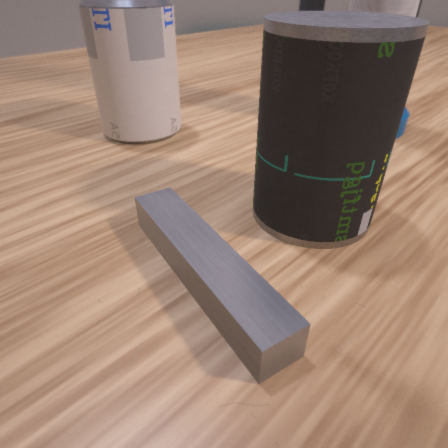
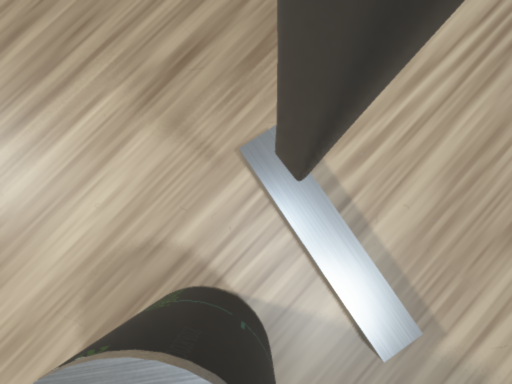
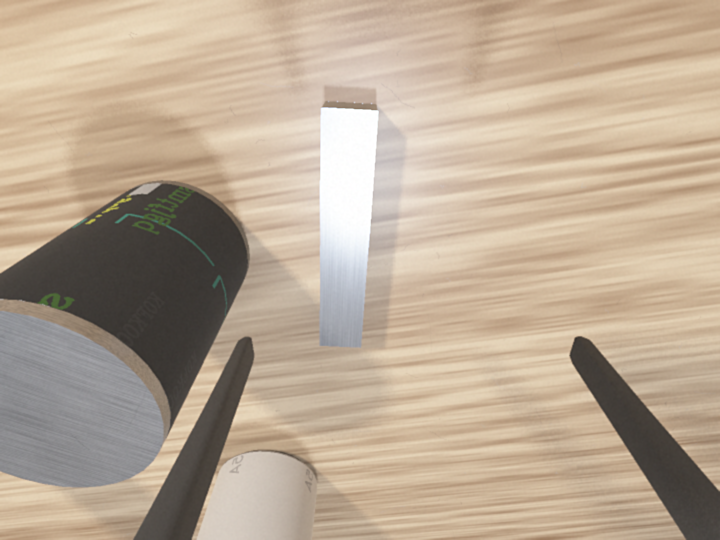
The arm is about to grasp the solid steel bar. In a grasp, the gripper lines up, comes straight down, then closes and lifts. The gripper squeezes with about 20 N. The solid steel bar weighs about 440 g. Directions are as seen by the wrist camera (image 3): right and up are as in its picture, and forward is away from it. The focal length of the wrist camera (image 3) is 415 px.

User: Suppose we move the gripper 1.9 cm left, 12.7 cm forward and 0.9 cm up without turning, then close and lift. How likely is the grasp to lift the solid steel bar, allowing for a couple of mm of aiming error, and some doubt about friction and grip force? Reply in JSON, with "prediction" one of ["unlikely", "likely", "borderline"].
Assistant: {"prediction": "likely"}

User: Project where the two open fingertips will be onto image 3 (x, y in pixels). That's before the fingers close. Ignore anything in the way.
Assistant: (280, 284) and (411, 284)
